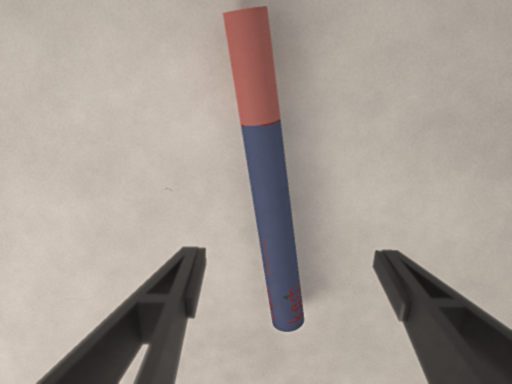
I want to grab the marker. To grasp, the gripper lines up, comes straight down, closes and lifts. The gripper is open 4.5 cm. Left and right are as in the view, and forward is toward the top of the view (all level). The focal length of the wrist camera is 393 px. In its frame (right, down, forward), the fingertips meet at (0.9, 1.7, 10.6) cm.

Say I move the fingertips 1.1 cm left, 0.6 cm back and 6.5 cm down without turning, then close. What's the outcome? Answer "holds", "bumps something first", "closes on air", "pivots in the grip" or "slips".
holds
